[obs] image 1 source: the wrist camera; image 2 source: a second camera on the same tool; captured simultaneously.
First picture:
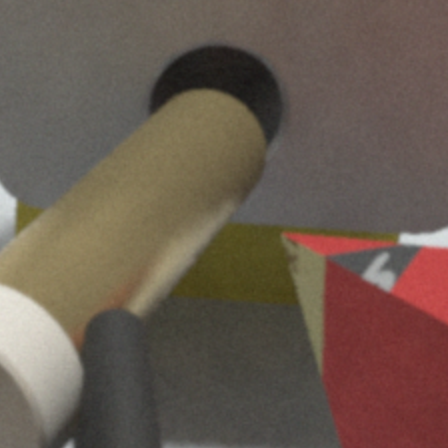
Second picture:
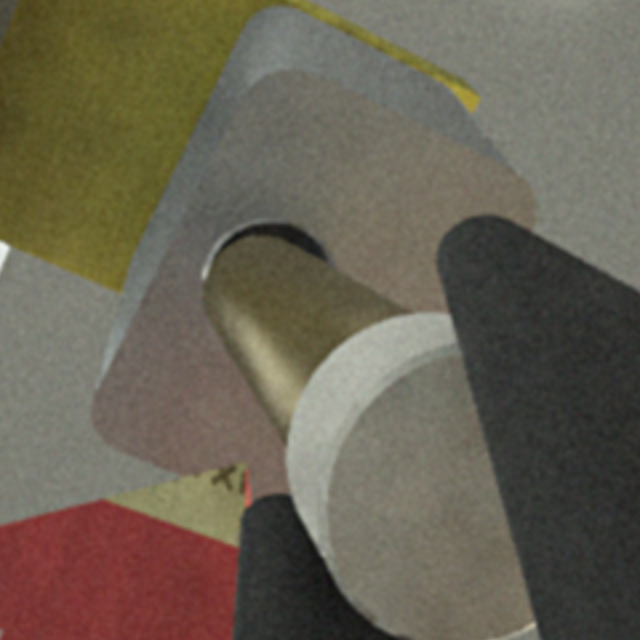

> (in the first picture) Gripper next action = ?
Tilt the grasped peg's rear end 18° right and 4° away from the camera, pivoting on its tip. Move the grasped peg 0.1 cm right and 0.2 cm toward the camera. Then push it straight in.

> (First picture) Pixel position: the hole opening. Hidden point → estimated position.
(215, 112)

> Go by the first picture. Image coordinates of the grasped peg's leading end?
(206, 150)

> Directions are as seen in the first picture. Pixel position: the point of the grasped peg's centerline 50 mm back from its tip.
(66, 295)

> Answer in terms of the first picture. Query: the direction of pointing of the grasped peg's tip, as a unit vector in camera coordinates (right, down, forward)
[0.39, -0.43, 0.82]

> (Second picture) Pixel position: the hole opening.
(270, 281)

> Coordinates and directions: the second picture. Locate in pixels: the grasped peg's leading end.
(260, 293)

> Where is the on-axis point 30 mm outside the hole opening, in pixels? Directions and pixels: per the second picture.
(275, 384)

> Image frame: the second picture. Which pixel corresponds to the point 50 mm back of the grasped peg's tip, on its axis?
(351, 380)

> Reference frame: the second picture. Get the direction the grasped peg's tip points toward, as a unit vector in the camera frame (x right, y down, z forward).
[-0.17, -0.11, 0.98]

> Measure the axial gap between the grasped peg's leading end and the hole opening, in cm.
0.8 cm

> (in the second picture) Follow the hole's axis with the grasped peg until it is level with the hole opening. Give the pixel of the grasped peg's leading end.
(259, 269)

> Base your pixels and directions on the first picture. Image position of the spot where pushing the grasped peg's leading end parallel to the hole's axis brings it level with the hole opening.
(206, 128)
